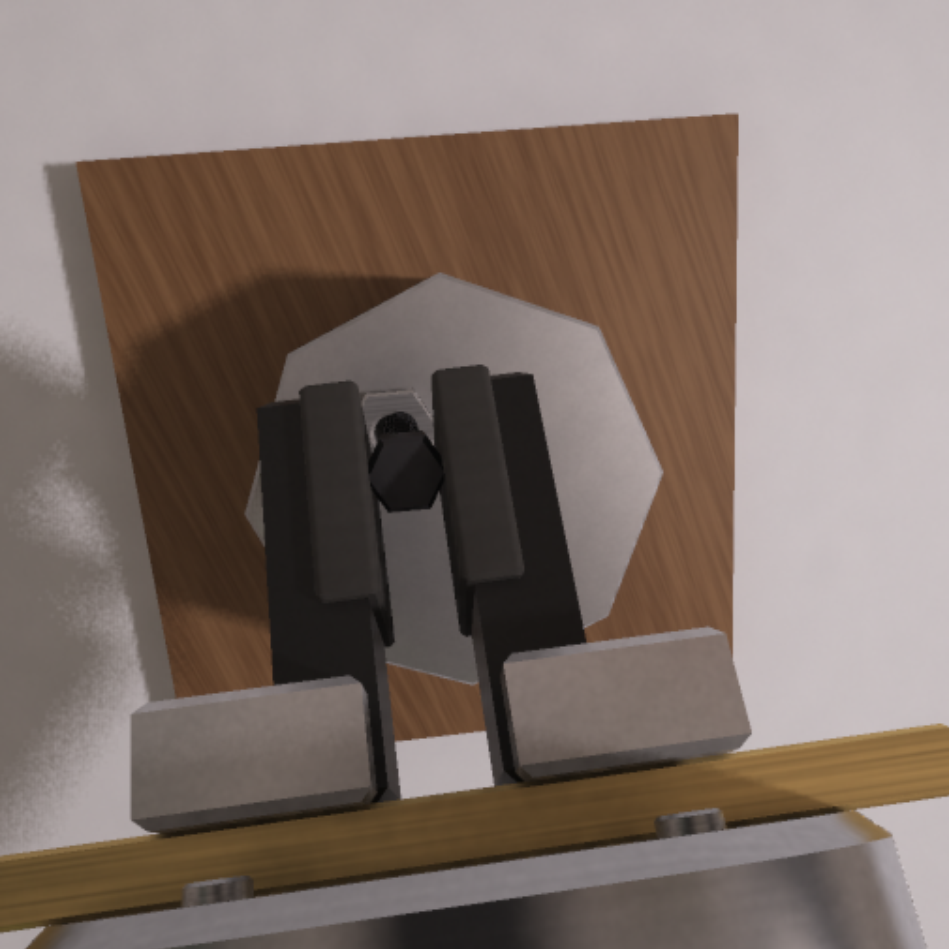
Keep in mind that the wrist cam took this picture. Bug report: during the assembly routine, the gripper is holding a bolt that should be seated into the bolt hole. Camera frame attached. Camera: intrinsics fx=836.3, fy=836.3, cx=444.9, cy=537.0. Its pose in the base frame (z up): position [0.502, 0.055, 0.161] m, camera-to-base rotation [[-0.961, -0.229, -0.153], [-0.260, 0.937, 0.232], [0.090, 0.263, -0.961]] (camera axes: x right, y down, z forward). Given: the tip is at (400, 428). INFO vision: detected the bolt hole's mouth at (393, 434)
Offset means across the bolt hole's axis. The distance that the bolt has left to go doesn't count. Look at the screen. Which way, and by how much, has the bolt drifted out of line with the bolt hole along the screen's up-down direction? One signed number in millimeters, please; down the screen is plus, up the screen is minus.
-1.8 mm

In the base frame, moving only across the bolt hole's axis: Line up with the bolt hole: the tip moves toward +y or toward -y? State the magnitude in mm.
2.0 mm +y

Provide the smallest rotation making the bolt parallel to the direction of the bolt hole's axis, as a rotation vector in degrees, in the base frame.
[0, -1, 0]

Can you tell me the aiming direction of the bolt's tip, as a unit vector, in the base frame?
[-0.02, -0.01, -1.00]

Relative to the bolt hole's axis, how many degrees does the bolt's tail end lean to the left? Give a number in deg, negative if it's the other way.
1

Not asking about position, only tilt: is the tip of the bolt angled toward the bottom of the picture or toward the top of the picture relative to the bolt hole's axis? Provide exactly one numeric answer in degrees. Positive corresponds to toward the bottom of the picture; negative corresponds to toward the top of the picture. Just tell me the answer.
0

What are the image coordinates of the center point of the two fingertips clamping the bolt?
(400, 424)

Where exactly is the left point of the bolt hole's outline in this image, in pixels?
(374, 434)

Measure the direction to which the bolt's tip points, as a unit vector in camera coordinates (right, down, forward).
[-0.07, -0.27, 0.96]

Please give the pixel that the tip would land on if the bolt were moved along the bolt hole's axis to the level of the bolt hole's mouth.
(398, 422)

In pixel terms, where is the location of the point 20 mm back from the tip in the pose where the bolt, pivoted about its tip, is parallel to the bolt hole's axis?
(406, 451)

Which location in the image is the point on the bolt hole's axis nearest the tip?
(394, 440)

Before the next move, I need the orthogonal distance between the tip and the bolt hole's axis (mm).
2.0
